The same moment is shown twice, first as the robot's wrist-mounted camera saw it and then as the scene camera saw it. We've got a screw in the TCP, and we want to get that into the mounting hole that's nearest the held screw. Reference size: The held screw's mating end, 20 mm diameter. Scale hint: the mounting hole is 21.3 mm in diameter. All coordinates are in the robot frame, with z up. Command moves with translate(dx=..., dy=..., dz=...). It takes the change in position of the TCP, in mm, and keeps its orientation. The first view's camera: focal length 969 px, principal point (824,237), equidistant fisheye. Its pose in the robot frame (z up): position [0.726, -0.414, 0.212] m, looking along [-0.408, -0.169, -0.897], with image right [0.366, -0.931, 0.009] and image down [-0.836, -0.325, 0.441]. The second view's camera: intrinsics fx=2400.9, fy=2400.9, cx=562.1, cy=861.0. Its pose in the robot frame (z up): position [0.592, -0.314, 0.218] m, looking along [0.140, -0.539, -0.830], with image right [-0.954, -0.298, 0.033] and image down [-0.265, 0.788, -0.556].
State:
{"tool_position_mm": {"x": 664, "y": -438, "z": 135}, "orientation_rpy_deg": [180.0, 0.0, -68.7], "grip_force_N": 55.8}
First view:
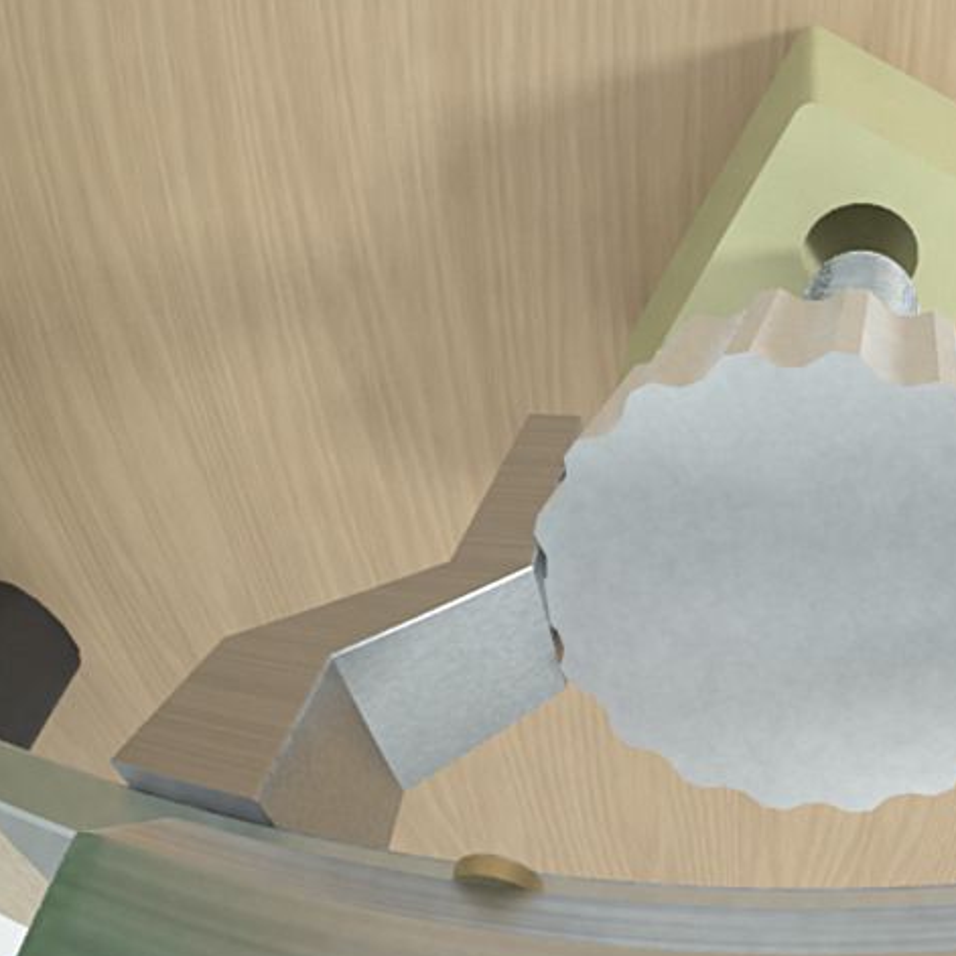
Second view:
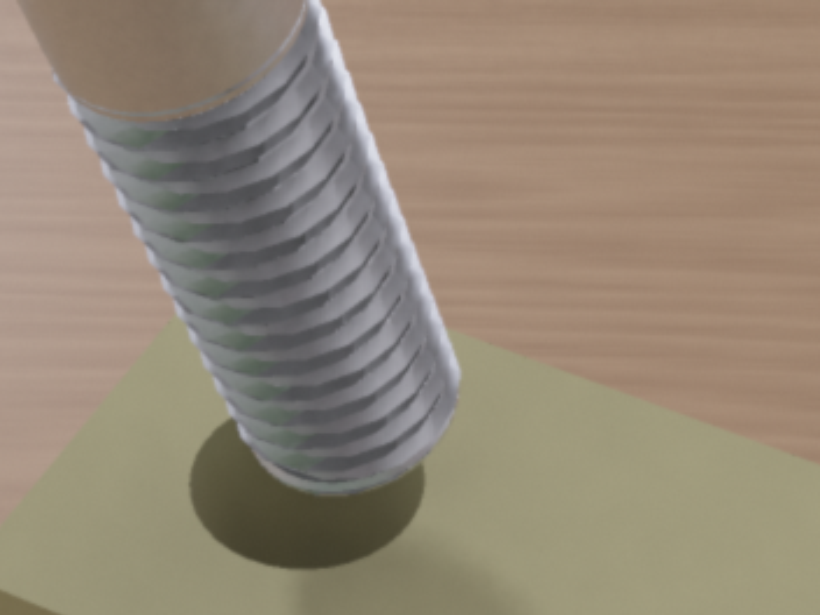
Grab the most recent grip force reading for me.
55.8 N
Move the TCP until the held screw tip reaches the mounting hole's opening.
translate(dx=4, dy=2, dz=-9)
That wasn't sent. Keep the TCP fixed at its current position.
translate(dx=0, dy=0, dz=0)
